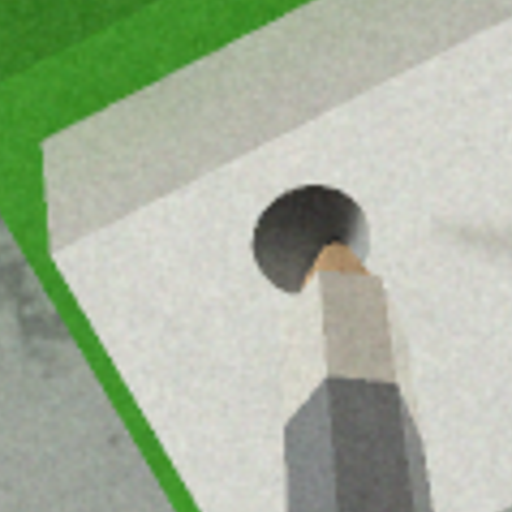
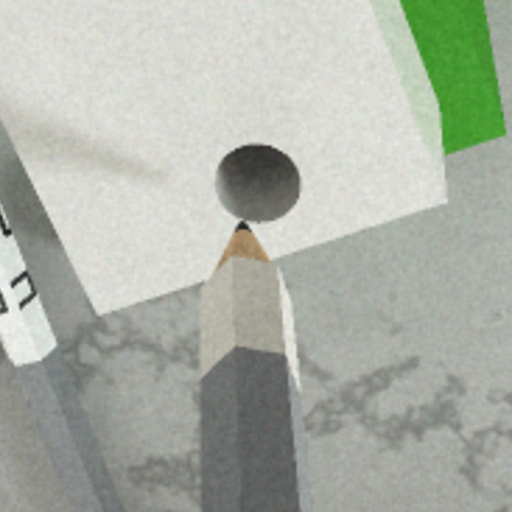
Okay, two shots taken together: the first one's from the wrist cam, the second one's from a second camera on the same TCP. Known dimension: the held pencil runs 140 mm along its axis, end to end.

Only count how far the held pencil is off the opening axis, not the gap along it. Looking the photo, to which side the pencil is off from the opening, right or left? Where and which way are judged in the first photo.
Right
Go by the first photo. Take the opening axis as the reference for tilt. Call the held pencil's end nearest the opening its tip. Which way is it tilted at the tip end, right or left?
right
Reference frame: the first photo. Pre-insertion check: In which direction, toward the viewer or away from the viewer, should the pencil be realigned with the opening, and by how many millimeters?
Away from the viewer, 2.2 mm
